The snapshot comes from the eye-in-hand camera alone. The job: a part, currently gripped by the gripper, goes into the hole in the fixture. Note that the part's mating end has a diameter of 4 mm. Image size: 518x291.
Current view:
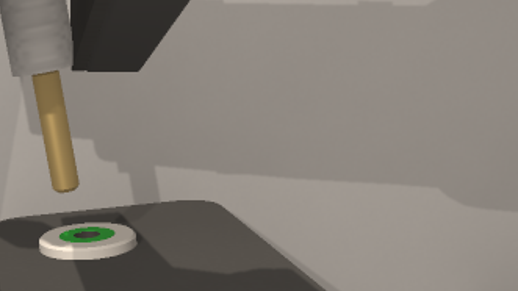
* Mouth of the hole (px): x=86, y=234
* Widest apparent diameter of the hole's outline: 27 px
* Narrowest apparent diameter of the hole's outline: 7 px
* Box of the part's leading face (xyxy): [57, 187, 76, 193]
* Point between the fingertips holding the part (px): x=30, y=13
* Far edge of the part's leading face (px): x=66, y=188
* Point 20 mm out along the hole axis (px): x=77, y=107
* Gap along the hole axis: 9 mm
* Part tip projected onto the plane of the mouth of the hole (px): x=71, y=249
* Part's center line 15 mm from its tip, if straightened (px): x=58, y=88

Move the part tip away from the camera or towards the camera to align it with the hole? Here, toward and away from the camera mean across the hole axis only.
Away

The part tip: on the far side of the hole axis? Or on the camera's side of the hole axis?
Camera's side

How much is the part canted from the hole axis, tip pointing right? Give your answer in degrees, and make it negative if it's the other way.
6
